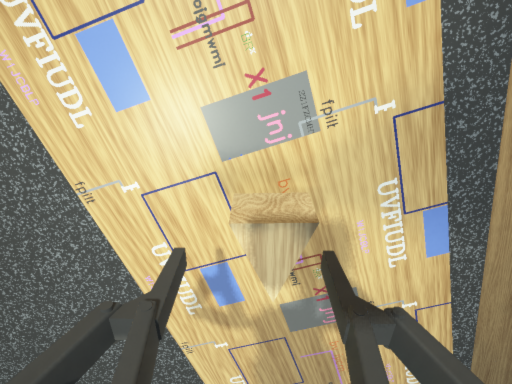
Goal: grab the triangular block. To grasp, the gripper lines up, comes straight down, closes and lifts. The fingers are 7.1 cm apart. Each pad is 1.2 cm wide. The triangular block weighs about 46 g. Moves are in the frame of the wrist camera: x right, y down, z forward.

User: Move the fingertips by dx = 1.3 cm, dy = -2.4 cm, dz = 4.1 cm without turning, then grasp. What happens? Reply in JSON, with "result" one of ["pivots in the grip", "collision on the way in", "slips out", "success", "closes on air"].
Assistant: {"result": "success"}

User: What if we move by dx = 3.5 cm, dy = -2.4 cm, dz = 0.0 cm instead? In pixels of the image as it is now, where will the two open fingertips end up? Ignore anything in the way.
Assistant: (252, 210) and (388, 213)

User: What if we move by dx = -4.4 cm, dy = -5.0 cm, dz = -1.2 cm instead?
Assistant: (88, 158) and (236, 161)

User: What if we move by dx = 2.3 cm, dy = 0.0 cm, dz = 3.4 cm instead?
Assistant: (234, 244) and (344, 247)

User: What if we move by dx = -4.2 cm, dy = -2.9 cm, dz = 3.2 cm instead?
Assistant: (132, 199) and (244, 202)
